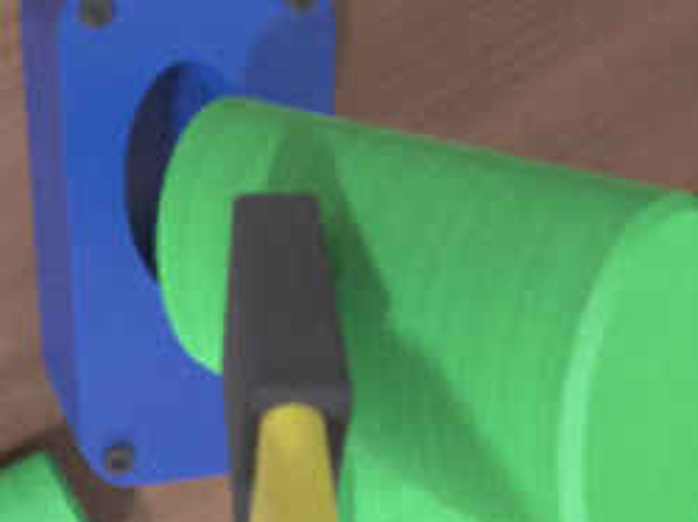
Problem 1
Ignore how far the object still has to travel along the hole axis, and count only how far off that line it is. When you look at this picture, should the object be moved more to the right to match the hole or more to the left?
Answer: right

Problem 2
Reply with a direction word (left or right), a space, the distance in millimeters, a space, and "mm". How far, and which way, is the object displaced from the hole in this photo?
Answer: left 3.7 mm

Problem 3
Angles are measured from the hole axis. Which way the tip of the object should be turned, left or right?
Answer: It should be turned to the right.

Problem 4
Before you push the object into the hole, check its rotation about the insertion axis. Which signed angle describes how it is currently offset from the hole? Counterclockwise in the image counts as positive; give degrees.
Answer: -3°

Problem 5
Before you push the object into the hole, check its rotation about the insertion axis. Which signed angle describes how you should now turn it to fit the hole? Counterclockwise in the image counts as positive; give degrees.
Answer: +3°

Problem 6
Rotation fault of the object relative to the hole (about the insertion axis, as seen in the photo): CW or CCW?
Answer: CW
